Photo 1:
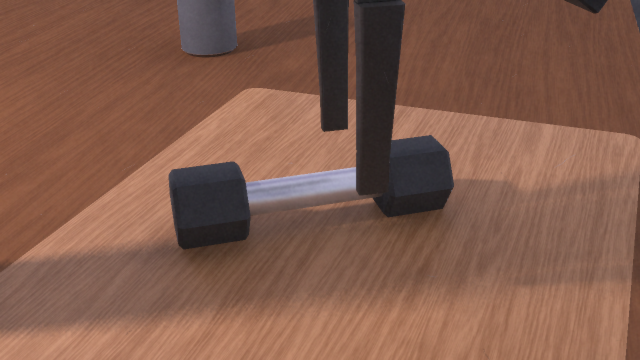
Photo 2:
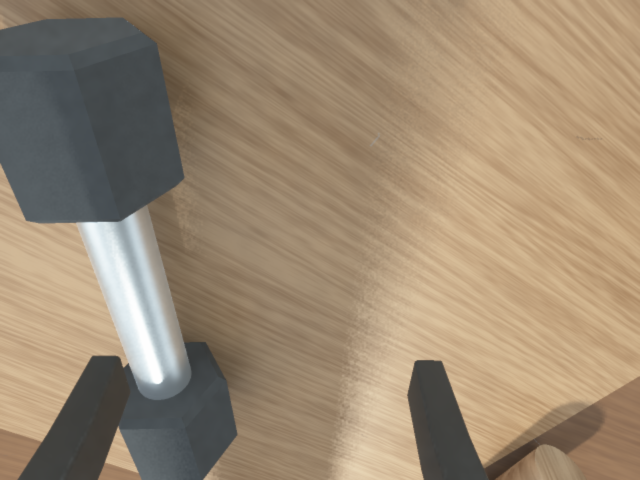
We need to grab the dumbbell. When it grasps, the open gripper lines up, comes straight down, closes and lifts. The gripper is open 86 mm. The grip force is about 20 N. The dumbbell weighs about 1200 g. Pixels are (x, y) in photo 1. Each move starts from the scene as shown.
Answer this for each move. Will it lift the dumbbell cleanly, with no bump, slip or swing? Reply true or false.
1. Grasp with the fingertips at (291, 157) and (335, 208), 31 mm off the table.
false
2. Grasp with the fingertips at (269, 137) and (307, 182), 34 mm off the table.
false
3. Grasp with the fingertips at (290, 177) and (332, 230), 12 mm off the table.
true
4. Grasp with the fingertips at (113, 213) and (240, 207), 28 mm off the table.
false
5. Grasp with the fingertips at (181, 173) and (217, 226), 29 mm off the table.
false
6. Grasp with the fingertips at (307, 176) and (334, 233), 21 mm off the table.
true
